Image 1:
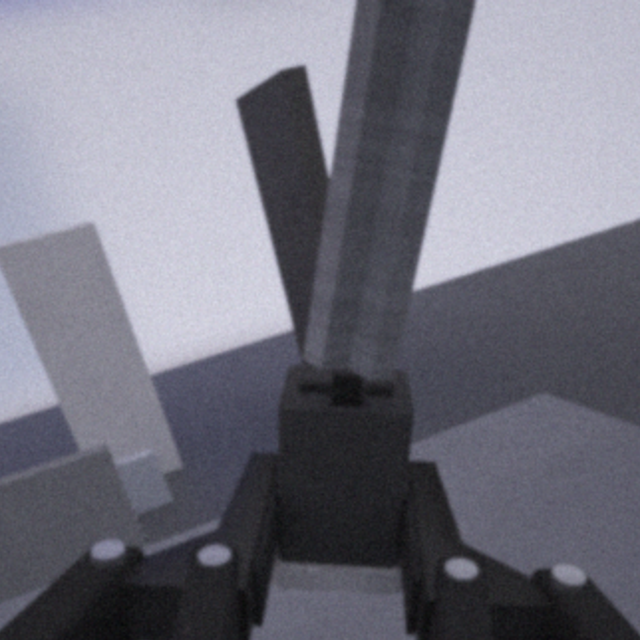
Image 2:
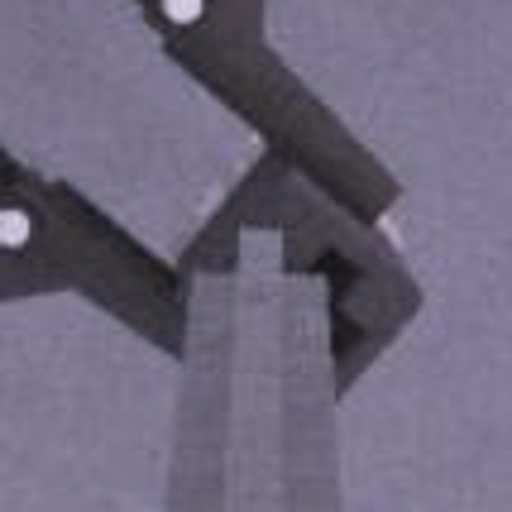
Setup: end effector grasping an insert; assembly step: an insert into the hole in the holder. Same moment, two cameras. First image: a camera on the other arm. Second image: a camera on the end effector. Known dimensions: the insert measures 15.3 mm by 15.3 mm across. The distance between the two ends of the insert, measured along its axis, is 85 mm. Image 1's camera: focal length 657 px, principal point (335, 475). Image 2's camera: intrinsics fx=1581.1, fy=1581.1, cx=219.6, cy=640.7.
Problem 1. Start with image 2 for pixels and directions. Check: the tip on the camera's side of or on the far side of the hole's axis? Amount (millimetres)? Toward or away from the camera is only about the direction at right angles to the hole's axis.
camera's side, 6 mm
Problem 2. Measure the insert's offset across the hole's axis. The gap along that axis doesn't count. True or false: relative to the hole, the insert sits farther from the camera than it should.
False
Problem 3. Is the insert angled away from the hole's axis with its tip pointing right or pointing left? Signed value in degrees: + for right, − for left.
6
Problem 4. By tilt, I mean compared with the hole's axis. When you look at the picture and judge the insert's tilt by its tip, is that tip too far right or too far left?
The tip is too far right.
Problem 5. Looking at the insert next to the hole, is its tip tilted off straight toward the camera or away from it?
Its tip is tilted off toward the camera.
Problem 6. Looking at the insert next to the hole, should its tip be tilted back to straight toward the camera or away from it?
Its tip should be tilted back away from the camera.
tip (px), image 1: (351, 361)
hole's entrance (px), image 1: (347, 387)
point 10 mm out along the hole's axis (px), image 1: (350, 331)
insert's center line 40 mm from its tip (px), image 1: (404, 70)
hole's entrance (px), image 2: (303, 311)
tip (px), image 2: (259, 292)
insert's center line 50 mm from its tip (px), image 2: (253, 492)
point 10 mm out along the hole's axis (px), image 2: (311, 335)
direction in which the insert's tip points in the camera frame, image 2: [0.03, -0.55, 0.84]
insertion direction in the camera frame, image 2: [-0.05, -0.46, 0.88]
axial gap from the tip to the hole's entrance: 7 mm
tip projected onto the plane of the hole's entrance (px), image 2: (255, 276)
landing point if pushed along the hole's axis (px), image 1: (348, 403)
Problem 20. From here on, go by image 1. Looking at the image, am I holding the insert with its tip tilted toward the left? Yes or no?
Yes
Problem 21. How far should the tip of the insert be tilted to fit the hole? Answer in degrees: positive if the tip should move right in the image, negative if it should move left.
+7°
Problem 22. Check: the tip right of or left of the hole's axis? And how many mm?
0 mm
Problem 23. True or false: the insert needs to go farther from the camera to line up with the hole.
True
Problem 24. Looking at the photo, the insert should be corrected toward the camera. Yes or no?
No
